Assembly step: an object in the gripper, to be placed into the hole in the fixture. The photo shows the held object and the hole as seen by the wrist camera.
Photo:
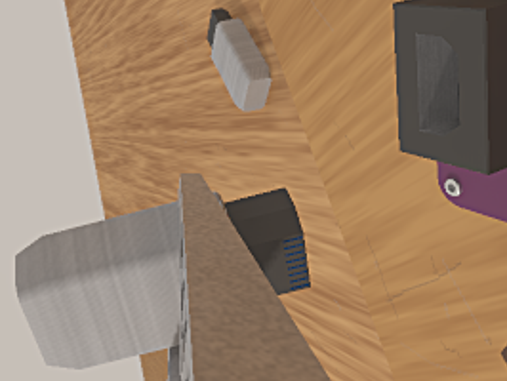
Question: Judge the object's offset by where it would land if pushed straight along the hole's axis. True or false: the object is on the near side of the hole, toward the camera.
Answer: False
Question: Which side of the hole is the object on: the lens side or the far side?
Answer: the far side
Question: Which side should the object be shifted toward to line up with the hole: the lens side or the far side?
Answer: the lens side
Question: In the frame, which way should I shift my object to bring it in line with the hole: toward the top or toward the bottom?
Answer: top
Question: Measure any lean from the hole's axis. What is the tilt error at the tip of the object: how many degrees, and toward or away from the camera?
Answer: 27° toward the camera
